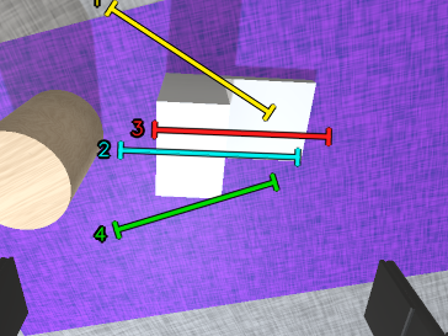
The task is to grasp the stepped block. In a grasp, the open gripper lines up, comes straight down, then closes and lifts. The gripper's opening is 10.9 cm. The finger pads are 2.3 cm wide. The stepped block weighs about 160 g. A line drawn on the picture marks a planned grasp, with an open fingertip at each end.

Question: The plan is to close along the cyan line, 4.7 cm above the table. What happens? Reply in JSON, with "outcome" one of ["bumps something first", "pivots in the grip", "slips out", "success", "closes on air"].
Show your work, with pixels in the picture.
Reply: Open fingertips: [120, 150] and [297, 157]
Way in: clear.
The fingers overlap it by 2.2 cm from their tips.
Width at the pads: 3.7 cm
Once gripped, the pads press on it head-on.
Weight: about 160 g
Center of mass: [204, 129], 1.3 cm horizontally from the middle of where it's gripped
The pads can hold that.
Answer: {"outcome": "success"}
